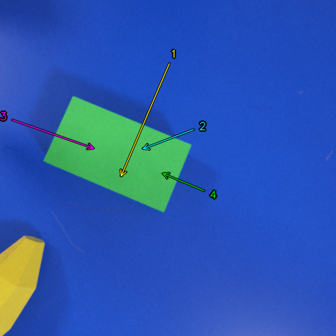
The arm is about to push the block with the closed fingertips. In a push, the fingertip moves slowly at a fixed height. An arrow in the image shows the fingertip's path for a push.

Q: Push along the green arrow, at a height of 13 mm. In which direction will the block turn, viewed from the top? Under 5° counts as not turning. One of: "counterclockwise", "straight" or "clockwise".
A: straight
